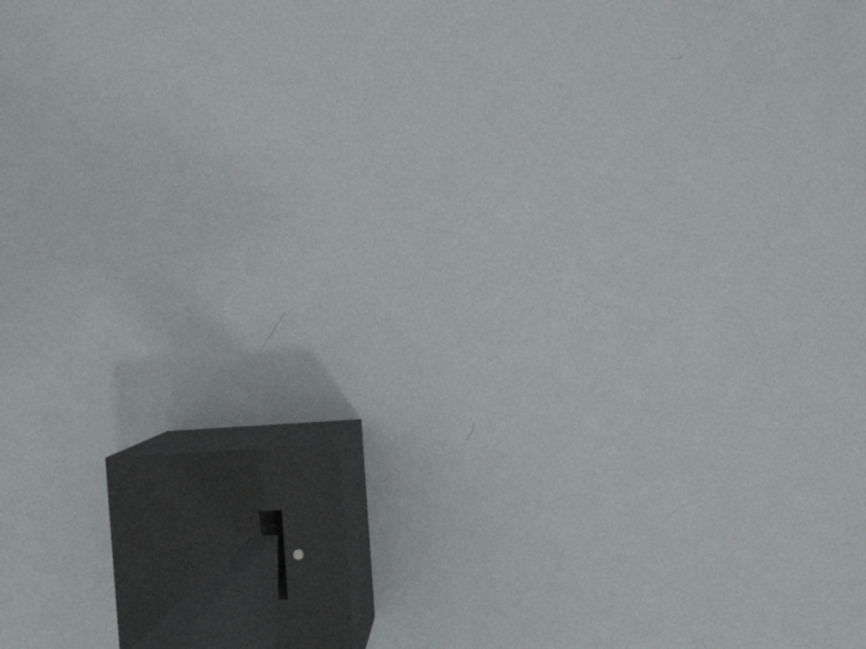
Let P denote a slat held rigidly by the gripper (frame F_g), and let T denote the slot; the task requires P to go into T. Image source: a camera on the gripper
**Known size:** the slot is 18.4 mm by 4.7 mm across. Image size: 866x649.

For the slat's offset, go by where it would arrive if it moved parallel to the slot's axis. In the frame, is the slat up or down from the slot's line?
It's up from the line in the frame.

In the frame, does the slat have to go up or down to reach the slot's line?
It has to go down in the frame.

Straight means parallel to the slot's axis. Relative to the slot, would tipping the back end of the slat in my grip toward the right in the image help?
Yes

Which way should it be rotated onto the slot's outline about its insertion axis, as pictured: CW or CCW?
CCW

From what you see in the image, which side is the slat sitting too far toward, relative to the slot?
The right

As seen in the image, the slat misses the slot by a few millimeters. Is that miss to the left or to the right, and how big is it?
To the right, 4.1 mm

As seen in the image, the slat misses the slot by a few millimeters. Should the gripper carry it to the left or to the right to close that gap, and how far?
To the left, 4.1 mm
